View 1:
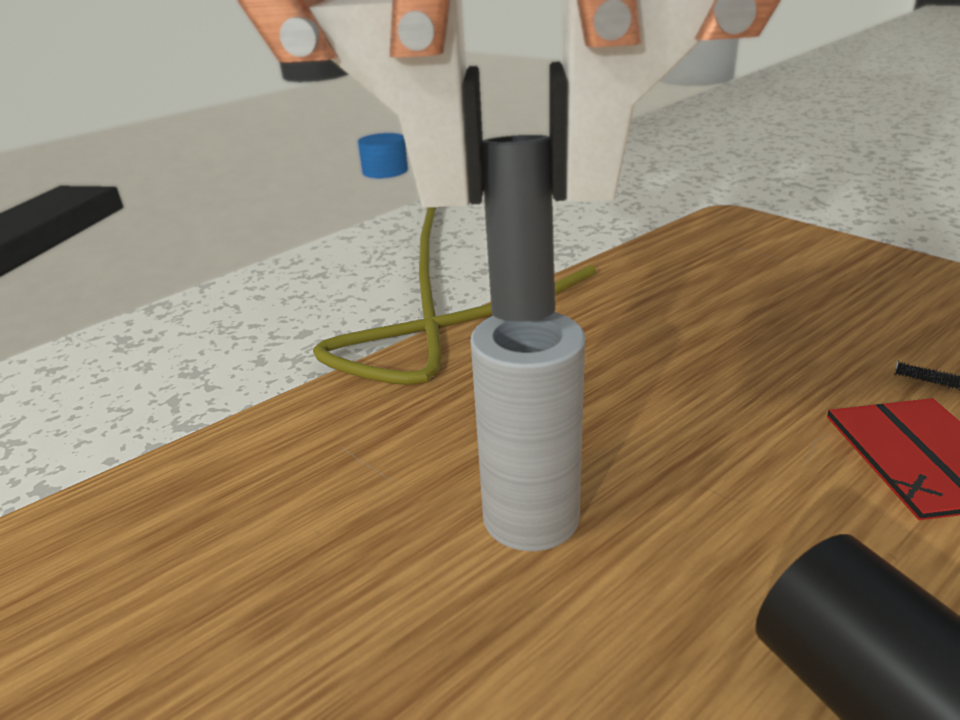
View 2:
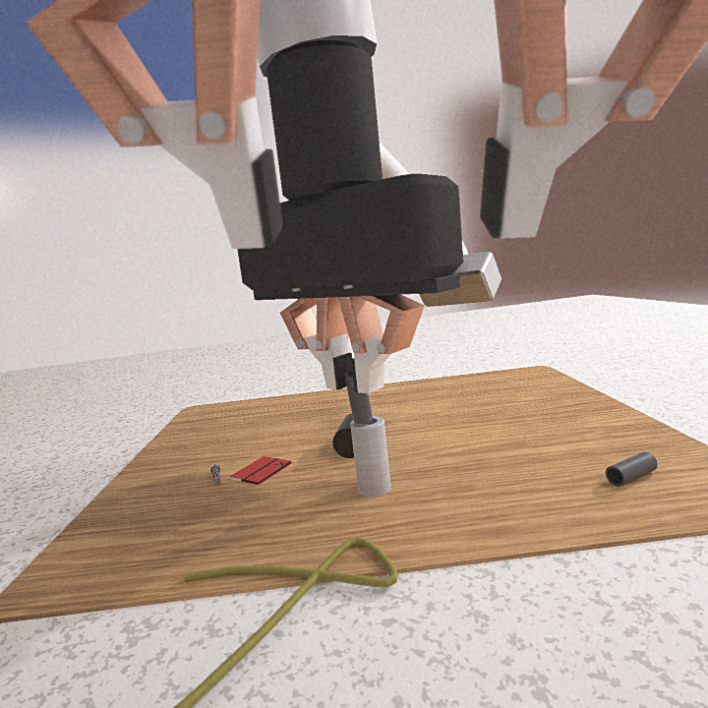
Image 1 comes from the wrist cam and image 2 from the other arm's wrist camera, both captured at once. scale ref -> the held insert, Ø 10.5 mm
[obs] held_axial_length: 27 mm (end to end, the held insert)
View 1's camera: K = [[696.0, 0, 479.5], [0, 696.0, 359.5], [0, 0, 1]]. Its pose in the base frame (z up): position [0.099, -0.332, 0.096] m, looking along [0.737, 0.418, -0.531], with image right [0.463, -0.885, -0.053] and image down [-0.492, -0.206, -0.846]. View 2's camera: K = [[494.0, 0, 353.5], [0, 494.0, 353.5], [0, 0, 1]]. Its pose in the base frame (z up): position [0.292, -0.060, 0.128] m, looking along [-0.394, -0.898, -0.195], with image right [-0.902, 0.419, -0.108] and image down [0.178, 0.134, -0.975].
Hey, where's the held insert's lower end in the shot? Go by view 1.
(523, 310)

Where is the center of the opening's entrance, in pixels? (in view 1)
(527, 334)

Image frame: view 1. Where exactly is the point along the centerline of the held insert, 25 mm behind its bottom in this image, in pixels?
(516, 152)

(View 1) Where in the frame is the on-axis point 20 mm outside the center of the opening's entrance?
(525, 215)

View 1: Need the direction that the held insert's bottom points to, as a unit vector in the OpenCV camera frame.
[0.07, 0.91, 0.40]

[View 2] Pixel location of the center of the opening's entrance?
(367, 421)

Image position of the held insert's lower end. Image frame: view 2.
(363, 419)

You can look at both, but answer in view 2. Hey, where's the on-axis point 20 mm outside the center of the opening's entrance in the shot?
(363, 385)

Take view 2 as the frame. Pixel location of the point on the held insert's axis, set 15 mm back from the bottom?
(358, 393)

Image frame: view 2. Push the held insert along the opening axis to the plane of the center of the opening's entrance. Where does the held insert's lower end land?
(363, 423)

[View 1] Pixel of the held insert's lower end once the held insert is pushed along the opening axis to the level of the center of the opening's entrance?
(523, 323)

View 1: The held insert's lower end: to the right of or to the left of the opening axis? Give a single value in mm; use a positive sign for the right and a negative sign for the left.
-0.6

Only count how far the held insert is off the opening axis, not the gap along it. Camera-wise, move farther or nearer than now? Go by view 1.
Nearer

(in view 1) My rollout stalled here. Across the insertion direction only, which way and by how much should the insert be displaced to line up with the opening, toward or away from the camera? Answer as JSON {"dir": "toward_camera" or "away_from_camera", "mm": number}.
{"dir": "toward_camera", "mm": 3.7}

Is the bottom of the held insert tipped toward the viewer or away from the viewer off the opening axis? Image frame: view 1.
Toward

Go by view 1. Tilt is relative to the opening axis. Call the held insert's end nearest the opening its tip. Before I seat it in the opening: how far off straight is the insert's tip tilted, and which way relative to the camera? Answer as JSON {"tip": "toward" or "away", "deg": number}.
{"tip": "toward", "deg": 8}

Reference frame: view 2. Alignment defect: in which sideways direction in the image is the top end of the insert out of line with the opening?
Left
